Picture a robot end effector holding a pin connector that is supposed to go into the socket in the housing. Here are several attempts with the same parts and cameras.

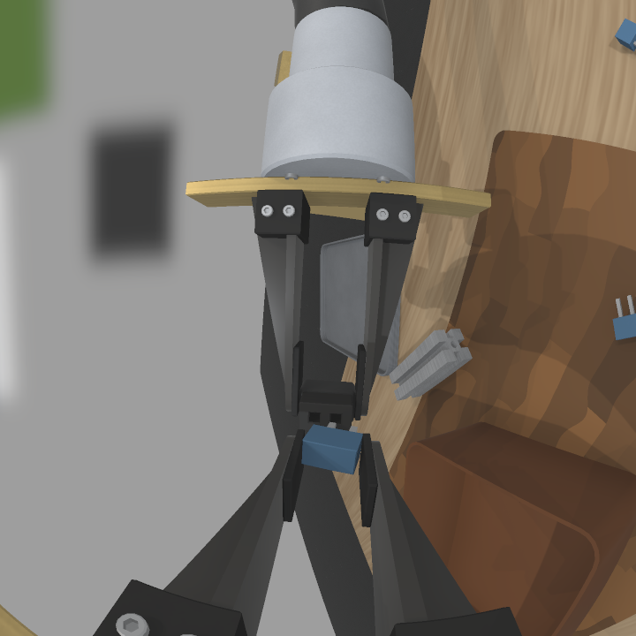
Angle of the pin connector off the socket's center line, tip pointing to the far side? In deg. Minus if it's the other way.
0
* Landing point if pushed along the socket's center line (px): (343, 424)
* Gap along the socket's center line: 2.8 mm

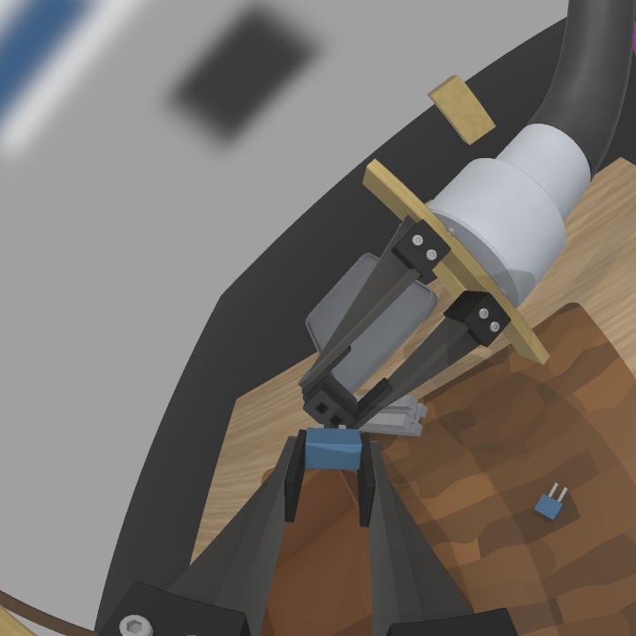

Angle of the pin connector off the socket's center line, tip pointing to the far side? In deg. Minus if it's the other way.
3
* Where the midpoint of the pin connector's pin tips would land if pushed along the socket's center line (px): (332, 411)
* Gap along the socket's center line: 14.9 mm

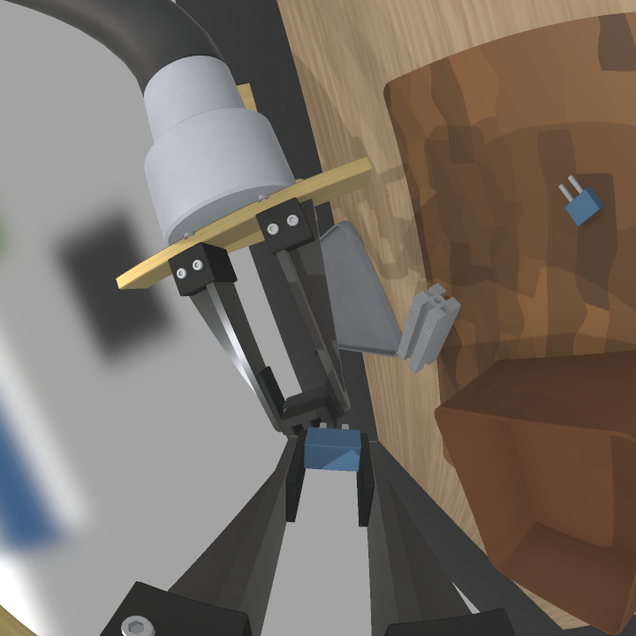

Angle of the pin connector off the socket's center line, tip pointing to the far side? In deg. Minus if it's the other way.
0
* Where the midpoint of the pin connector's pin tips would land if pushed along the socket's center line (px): (334, 418)
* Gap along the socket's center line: 6.7 mm

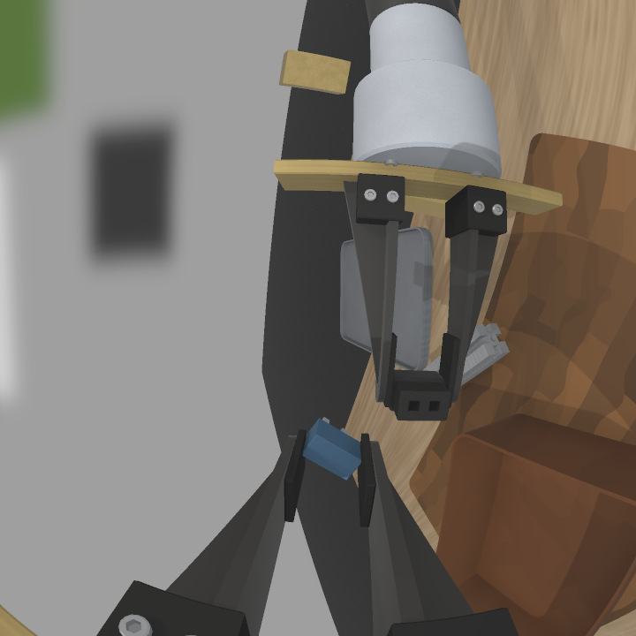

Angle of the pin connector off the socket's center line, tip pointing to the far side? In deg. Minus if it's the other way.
0
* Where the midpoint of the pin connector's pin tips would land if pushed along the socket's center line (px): (334, 424)
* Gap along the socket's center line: 1.7 mm

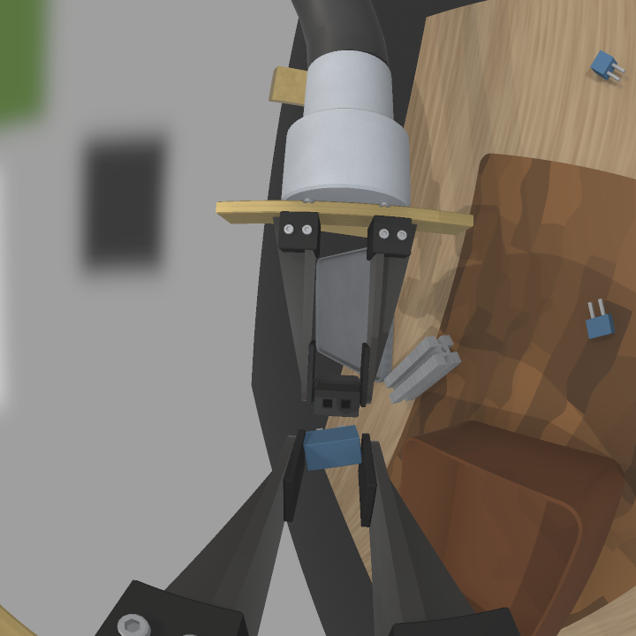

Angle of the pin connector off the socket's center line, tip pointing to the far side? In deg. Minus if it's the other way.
4
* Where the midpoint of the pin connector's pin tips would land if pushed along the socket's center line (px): (331, 407)
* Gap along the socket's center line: 24.2 mm

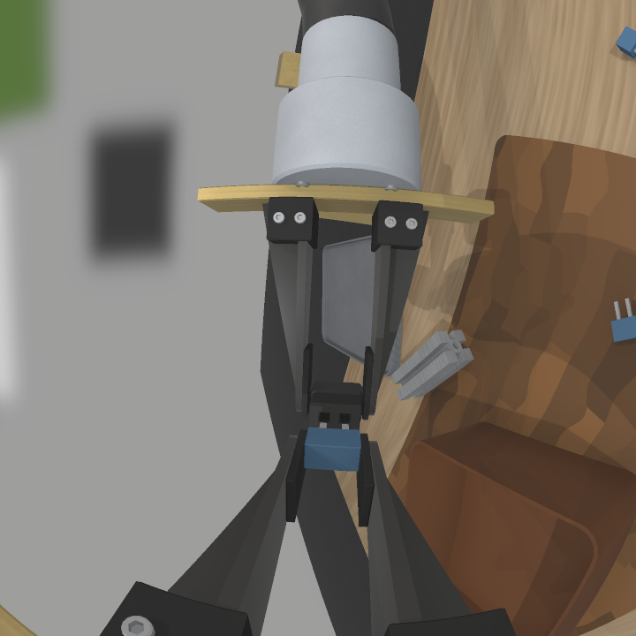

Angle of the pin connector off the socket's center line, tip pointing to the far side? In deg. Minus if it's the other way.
0
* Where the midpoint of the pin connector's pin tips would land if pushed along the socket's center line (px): (334, 418)
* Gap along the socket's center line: 6.9 mm

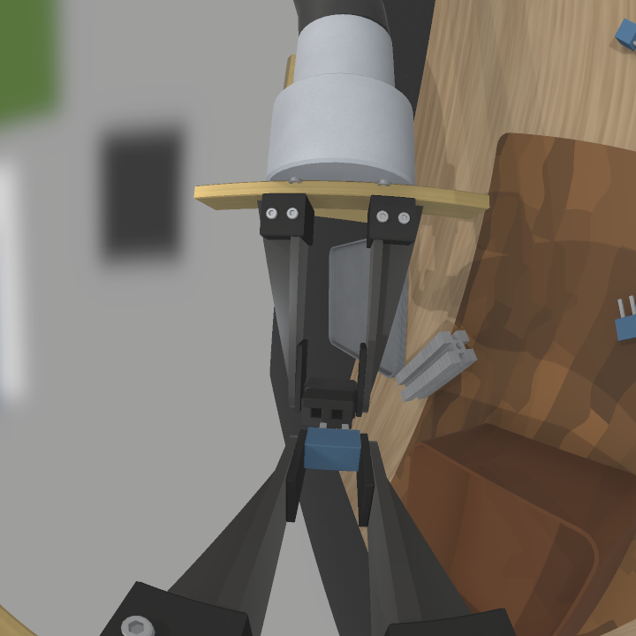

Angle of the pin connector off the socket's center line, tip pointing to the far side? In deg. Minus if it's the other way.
0
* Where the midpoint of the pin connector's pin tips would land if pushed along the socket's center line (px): (335, 419)
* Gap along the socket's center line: 6.3 mm

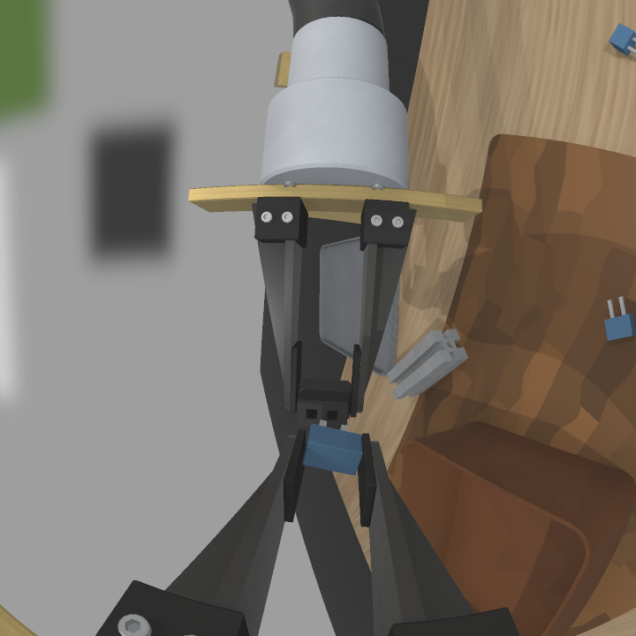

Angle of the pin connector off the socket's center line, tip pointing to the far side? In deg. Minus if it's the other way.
-2
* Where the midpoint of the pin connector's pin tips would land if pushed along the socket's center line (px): (334, 416)
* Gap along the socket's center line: 8.3 mm
